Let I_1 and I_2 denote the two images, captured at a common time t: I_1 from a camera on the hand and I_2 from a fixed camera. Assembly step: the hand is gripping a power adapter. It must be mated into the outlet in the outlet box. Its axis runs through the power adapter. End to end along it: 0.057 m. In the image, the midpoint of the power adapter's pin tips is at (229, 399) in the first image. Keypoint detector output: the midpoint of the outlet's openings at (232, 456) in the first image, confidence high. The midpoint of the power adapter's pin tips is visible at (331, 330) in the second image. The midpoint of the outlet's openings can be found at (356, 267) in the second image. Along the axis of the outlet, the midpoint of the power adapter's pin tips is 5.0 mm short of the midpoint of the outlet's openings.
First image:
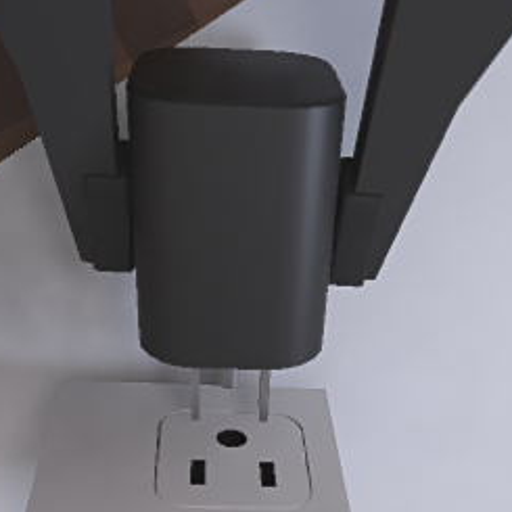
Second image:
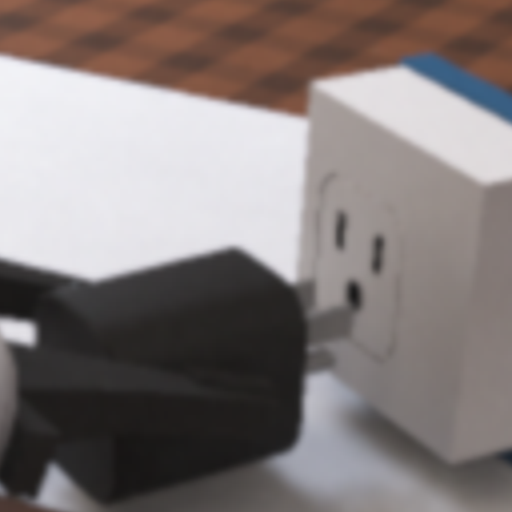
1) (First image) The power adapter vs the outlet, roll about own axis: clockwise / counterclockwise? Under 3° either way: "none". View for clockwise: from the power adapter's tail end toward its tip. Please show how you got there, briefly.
Across its tip, its midline runs from (192, 398) to (265, 400)
Matched to the outlet, that would run from (192, 399) to (265, 399)
So it's rolled about 1° clockwise
=> none
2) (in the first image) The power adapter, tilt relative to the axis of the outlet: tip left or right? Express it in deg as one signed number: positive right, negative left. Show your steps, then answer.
Tip at (229, 399)
50 mm back along its center line: (235, 122)
If it were straight, that would be at (243, 125)
The difference has a component of 8.3 px left
At about 6.41 px/mm, that's 8.3 / 6.41 = 1.3 mm
Its tail end leans asin(1.3 / 50) = 1° that way, so its tip points right
=> 1
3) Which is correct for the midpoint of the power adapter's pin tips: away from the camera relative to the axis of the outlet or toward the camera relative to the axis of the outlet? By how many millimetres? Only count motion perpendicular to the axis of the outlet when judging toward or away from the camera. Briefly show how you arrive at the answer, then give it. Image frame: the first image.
The first image: tip at (229, 399), outlet at (232, 456)
The second image: tip at (331, 330), outlet at (356, 267)
Let g be the gap along the axis, d the offset away from the first image's camera, and s the offset to the right in the first image
s ≈ -1.2 mm
In the first image it looks 11.0 mm out along the axis: 0.81 g + 0.59 d = 11.0
In the second image it looks 10.7 mm across the axis (down is positive): 0.85 d - 0.52 s = 10.7
Solving: g = 4.9 mm, d = 11.9 mm
=> 11.9 mm away
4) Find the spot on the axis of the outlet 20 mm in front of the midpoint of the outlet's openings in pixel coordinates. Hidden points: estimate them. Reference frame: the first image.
(237, 362)
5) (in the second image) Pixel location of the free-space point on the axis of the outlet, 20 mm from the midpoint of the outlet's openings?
(267, 286)
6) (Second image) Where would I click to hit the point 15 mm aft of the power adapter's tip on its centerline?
(266, 347)
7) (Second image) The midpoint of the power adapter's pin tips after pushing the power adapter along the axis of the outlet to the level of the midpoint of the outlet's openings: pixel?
(353, 325)
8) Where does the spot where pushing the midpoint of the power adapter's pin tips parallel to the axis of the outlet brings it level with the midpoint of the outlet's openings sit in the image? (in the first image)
(228, 421)
